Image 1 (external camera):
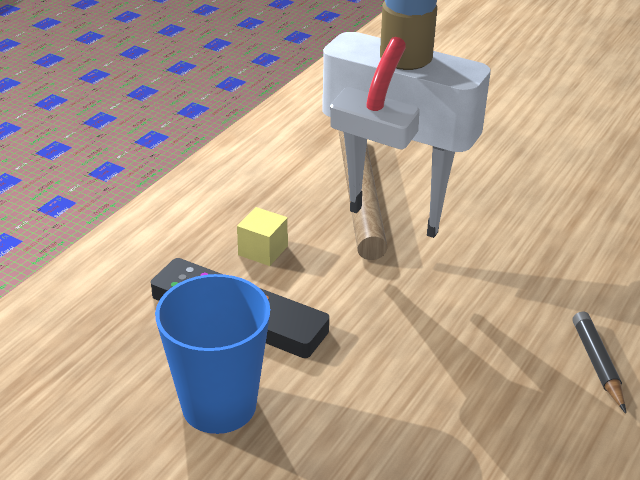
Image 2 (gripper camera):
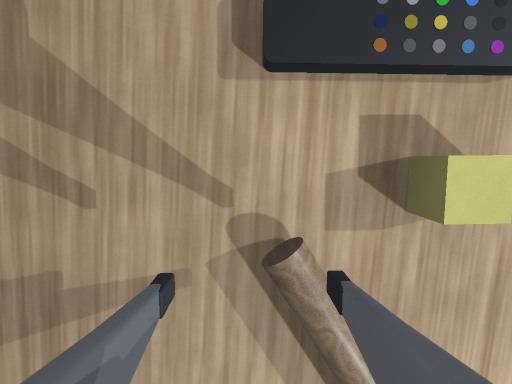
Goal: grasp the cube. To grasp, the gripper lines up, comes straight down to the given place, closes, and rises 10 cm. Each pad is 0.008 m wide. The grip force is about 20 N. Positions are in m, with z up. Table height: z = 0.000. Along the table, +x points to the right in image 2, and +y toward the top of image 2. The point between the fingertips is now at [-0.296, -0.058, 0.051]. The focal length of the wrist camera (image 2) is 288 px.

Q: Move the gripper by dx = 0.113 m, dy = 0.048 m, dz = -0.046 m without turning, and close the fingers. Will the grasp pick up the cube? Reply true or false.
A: true

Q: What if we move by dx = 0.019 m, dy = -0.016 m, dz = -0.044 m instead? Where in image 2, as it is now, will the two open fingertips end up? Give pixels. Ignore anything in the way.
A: [225, 277] and [338, 275]

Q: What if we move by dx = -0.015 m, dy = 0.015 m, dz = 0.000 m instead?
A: [139, 252] and [294, 250]

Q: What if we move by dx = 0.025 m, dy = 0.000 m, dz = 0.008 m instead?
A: [228, 292] and [389, 289]

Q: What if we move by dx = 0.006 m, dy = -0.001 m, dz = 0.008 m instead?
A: [185, 293] and [345, 290]

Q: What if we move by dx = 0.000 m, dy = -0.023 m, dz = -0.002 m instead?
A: [177, 328] and [324, 325]
